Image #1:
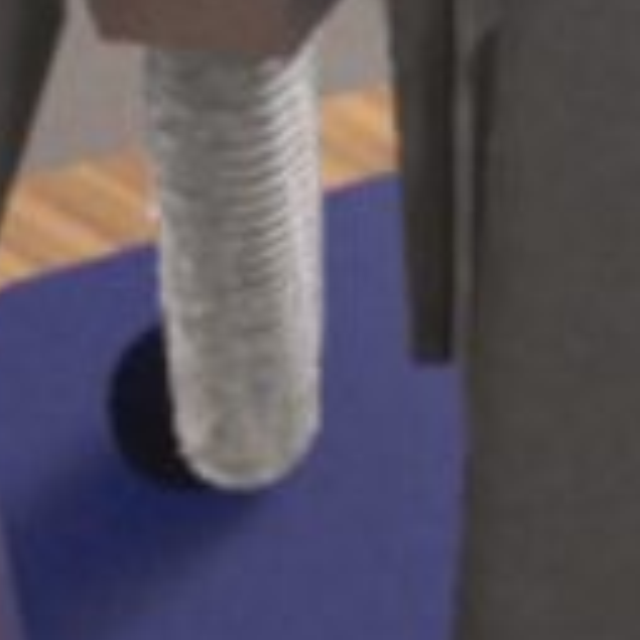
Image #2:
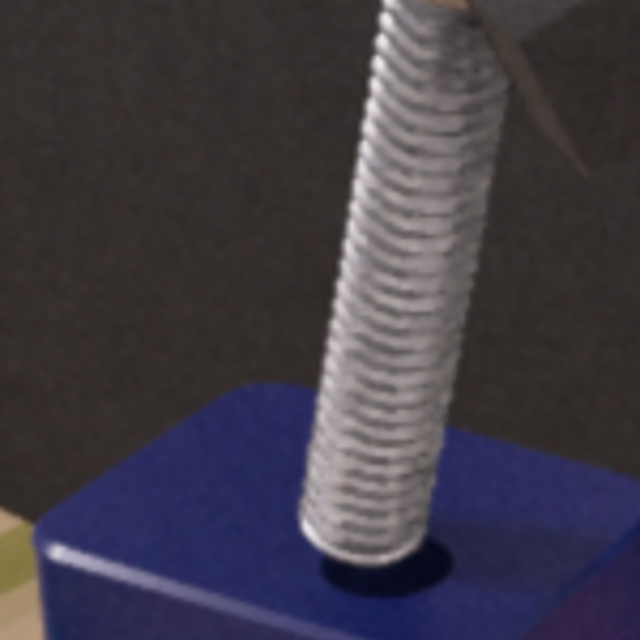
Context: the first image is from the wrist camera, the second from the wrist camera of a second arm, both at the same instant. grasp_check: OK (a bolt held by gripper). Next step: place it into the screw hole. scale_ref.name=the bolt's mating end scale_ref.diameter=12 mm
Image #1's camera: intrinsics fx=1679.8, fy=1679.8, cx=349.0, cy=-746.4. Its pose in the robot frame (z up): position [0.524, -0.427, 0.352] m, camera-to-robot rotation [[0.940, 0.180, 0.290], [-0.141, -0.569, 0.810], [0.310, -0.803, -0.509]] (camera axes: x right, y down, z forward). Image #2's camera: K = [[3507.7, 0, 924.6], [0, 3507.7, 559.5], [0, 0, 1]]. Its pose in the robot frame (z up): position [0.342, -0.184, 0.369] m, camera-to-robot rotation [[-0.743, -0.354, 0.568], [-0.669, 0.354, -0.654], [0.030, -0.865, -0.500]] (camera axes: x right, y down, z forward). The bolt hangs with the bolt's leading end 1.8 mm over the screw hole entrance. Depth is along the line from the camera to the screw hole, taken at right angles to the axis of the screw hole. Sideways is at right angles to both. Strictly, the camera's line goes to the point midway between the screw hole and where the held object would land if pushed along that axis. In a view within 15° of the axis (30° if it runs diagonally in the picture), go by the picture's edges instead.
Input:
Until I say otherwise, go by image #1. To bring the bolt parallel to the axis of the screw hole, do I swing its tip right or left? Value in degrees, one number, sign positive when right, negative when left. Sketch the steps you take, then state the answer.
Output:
Tip at [247, 408]
50 mm back along its center line: [231, 65]
If it were straight, that would be at [456, 71]
The difference has a component of 194.9 px left
At about 15.59 px/mm, that's 194.9 / 15.59 = 12.5 mm
Its top leans asin(12.5 / 50) = 14° that way, so its tip points right
Final answer: -14

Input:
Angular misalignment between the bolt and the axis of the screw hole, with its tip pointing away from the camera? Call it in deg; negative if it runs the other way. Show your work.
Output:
Tip at [247, 408]
50 mm back along its center line: [231, 65]
If it were straight, that would be at [456, 71]
The difference has a component of 108.7 px toward the camera
At about 13.12 px/mm, that's 108.7 / 13.12 = 8.3 mm
Its top leans asin(8.3 / 50) = 10° that way, so its tip points away from the camera
Final answer: 10

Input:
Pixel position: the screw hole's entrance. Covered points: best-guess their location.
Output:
[181, 403]

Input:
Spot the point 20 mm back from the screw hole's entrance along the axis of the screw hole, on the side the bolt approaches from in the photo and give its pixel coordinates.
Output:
[249, 284]

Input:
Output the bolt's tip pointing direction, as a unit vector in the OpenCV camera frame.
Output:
[-0.01, 0.83, 0.55]

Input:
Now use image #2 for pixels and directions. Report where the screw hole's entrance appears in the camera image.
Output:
[387, 564]

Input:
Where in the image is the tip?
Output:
[361, 525]

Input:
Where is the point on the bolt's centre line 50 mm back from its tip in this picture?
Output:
[436, 107]

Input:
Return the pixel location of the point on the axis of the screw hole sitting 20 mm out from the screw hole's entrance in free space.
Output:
[377, 376]

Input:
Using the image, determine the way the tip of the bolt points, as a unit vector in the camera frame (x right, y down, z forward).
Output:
[-0.24, 0.71, 0.66]

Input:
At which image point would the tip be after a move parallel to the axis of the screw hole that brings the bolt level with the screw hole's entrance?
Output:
[362, 541]

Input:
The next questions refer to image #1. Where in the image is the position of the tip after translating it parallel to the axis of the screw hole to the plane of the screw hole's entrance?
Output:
[241, 418]

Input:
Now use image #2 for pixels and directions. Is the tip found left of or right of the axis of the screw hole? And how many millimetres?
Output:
left, 2.2 mm

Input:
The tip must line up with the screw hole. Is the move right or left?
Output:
right
